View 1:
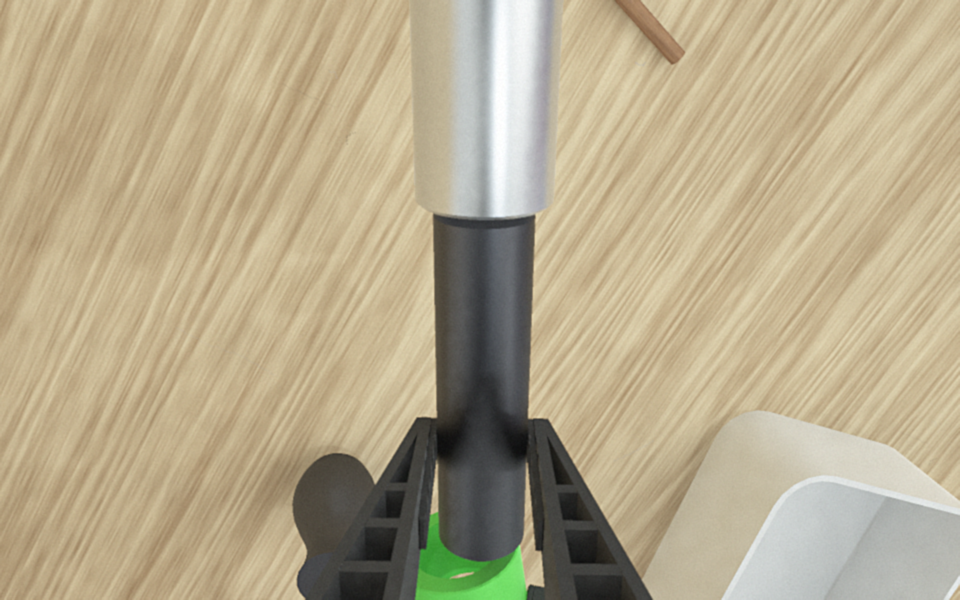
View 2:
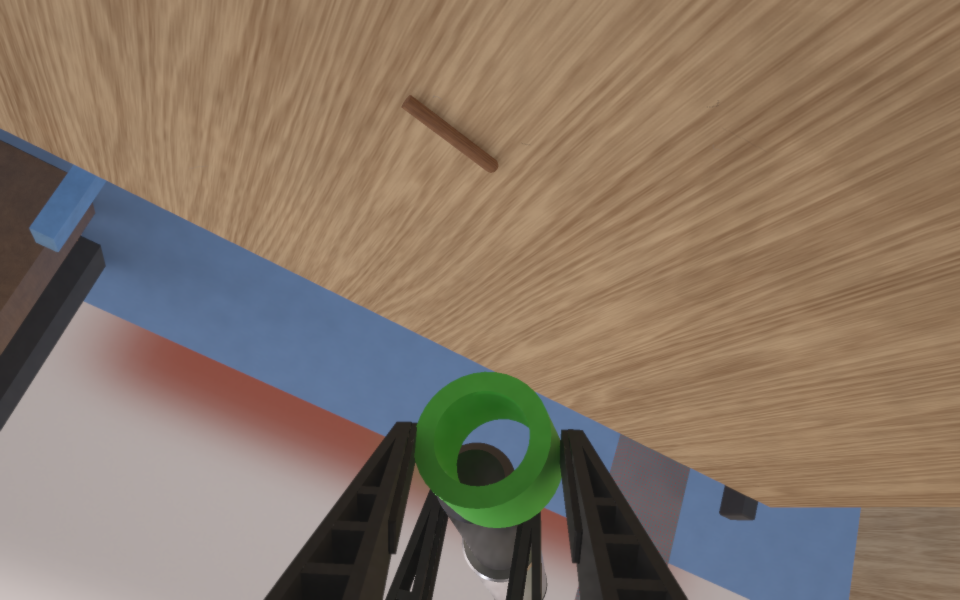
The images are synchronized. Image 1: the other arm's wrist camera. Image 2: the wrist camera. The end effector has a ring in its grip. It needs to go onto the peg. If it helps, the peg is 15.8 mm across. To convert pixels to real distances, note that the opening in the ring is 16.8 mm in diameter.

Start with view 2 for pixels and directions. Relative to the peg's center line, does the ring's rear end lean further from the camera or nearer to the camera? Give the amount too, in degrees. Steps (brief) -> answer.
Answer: If it were straight, the ring would be seen about 16° from end-on
It's seen about 21° from end-on
Its rear end leans 21 - 16 = 5° further from the camera, so its leading end points nearer to the camera
Answer: further, 5 degrees
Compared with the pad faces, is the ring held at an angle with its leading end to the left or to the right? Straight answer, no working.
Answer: right
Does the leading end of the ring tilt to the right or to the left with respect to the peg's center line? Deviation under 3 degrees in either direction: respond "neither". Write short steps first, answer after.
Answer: Leading end at (499, 462)
10 mm back along its center line: (487, 445)
If it were straight, that would be at (495, 446)
The difference has a component of 7.3 px to the left
At about 5.72 px/mm, that's 7.3 / 5.72 = 1.3 mm
Its rear end leans asin(1.3 / 10) = 7° that way, so its leading end points to the right
Answer: right
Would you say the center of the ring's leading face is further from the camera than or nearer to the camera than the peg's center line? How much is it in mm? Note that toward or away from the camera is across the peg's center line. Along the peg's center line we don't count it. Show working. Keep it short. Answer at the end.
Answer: View 2: leading end at (499, 462), peg at (474, 479)
View 1: leading end at (456, 546), peg at (481, 539)
Let g be the gap along the axis, d the offset away from view 2's camera, and s the offset to the right in view 2
s ≈ 5.6 mm
In view 2 it looks 1.0 mm out along the axis: 0.27 g + 0.96 d - 0.07 s = 1.0
In view 1 it looks 1.3 mm out along the axis: 0.76 g - 0.56 d - 0.32 s = 1.3
Solving: g = 4.3 mm, d = 0.3 mm
Answer: further, 0.3 mm
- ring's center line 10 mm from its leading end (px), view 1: (464, 586)
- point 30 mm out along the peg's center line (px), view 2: (453, 430)
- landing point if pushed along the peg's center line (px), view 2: (501, 468)
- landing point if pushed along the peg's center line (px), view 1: (456, 528)
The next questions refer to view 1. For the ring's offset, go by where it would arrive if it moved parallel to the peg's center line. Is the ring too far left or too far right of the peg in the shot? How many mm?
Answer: Left, 4.7 mm
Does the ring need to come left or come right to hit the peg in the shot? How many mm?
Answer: Right, 4.7 mm
